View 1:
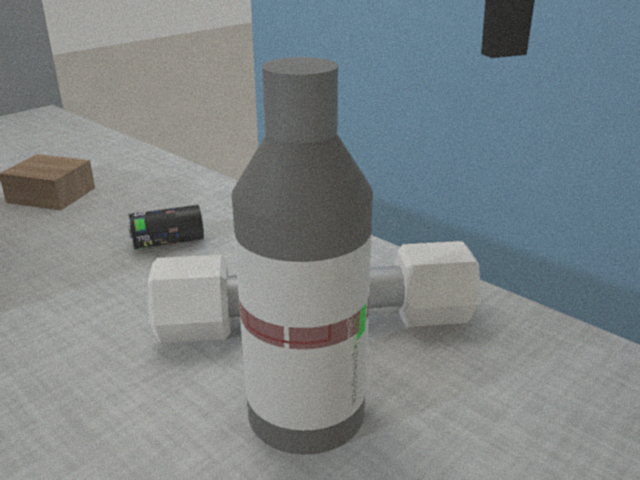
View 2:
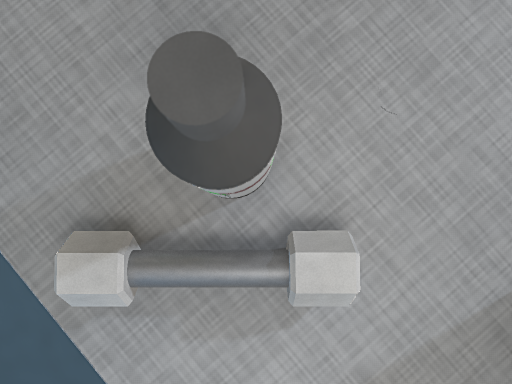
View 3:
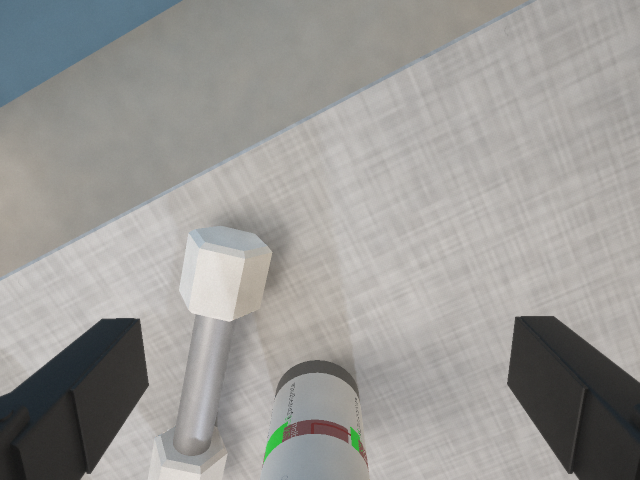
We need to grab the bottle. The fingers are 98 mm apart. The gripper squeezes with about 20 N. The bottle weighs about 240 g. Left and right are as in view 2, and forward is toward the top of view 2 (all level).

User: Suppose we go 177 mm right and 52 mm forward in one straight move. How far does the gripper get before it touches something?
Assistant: All the way
